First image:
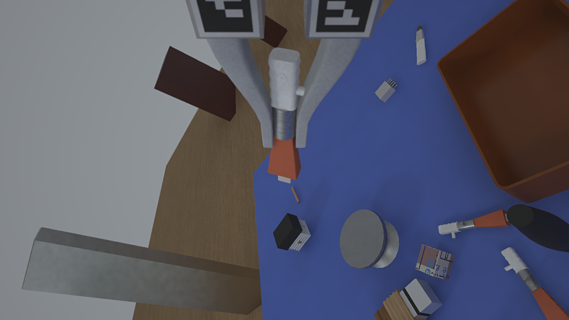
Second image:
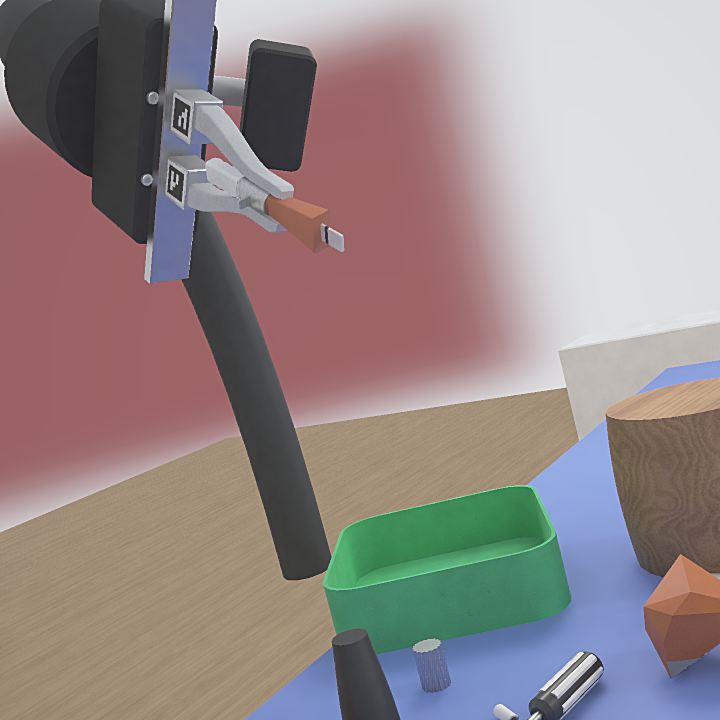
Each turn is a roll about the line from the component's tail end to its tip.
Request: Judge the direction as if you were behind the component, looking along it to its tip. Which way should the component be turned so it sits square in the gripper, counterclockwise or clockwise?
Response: counterclockwise
